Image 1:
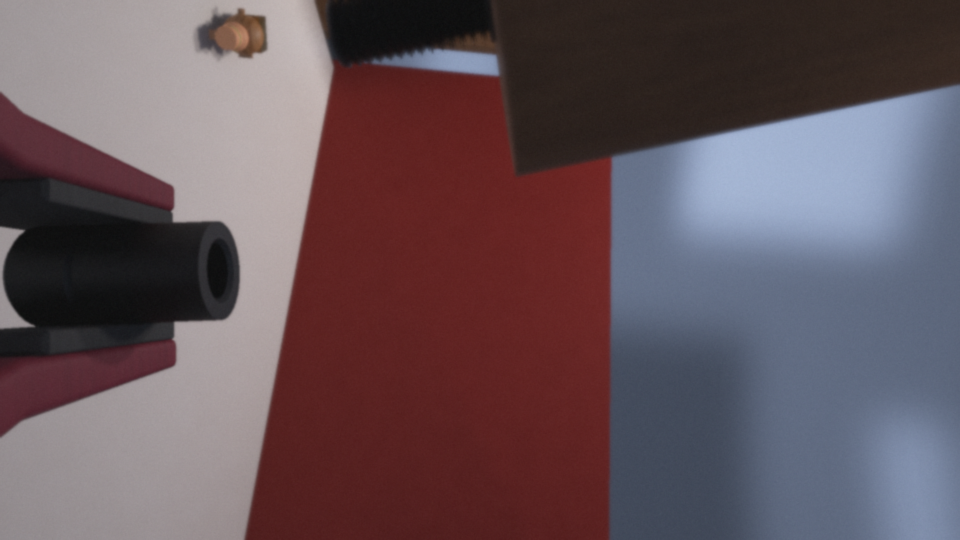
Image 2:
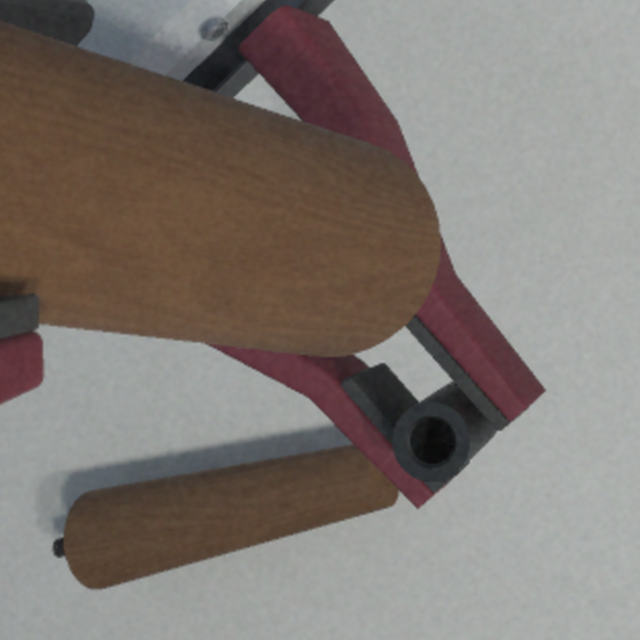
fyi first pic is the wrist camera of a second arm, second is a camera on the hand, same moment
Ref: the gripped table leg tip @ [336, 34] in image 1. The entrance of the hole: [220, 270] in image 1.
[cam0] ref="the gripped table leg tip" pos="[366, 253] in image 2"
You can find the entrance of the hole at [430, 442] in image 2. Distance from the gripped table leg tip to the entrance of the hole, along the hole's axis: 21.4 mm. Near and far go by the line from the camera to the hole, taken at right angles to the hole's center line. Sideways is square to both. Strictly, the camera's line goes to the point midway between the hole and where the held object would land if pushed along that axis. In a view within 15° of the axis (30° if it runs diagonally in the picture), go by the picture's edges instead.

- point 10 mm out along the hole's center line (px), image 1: [297, 267]
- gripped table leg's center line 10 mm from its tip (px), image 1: [446, 15]
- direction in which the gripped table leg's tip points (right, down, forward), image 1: [-0.99, 0.14, 0.06]
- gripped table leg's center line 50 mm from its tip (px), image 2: [222, 221]
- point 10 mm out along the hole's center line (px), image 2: [413, 456]
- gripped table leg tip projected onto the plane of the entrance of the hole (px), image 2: [409, 244]
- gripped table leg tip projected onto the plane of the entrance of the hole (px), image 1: [94, 41]
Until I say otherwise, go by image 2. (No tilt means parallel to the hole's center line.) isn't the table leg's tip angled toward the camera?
no
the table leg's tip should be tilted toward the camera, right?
yes
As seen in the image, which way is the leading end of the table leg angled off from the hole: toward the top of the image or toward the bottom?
bottom
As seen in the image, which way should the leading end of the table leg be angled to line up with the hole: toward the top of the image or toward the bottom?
top
